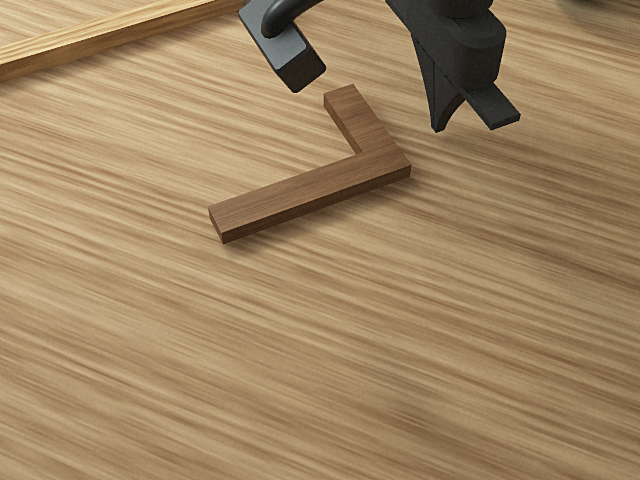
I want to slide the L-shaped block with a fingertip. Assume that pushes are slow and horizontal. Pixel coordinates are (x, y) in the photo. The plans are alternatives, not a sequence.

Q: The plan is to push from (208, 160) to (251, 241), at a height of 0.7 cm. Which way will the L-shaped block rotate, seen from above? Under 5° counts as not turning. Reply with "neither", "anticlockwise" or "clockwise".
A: anticlockwise

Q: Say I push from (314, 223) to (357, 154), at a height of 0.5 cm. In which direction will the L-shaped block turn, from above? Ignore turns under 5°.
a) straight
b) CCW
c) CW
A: b

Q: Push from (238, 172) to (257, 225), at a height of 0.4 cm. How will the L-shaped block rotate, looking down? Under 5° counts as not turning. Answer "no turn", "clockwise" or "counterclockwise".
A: counterclockwise

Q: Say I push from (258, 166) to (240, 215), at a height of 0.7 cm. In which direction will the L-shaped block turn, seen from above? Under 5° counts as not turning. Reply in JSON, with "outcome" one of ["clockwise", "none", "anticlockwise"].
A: {"outcome": "anticlockwise"}

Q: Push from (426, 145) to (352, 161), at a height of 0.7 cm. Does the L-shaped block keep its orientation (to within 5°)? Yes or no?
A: Yes

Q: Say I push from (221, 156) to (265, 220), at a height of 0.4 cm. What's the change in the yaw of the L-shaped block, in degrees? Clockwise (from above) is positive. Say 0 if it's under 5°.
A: -16
